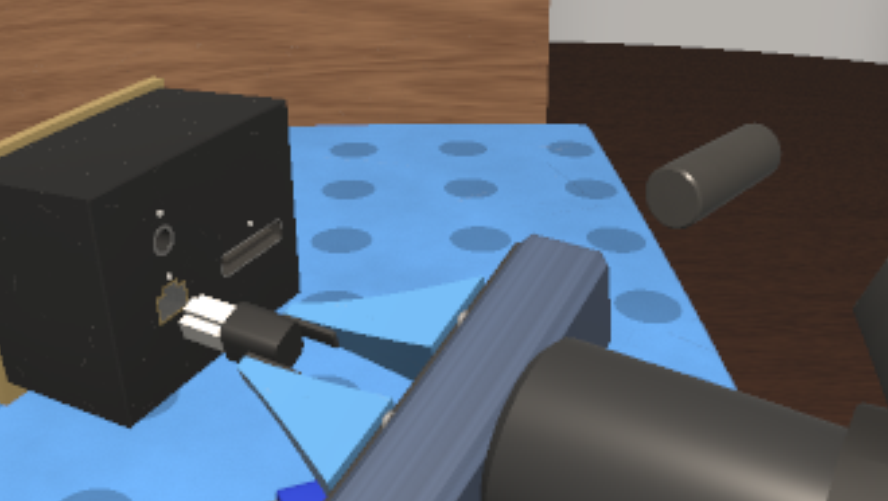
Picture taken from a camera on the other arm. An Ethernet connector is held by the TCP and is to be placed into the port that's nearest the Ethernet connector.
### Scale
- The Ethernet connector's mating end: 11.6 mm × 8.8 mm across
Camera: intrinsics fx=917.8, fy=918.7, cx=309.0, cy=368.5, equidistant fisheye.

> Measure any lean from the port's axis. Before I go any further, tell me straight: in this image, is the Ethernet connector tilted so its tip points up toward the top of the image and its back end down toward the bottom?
Yes

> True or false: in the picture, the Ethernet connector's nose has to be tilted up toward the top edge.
False

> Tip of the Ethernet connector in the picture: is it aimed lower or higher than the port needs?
higher

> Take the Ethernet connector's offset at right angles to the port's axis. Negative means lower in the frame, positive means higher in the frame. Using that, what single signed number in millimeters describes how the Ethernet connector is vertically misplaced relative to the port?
-2 mm

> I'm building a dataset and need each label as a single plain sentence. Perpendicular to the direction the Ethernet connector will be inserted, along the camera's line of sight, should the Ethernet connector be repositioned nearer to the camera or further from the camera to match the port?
It should be repositioned further from the camera.

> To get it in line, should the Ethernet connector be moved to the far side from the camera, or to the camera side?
To the far side from the camera, 3 mm.

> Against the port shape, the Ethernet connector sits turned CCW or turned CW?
CCW

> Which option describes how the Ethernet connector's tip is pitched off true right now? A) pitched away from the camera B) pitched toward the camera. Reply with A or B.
B

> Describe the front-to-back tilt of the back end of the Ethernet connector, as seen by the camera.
Leaning away from the camera

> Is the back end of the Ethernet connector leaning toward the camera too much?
No
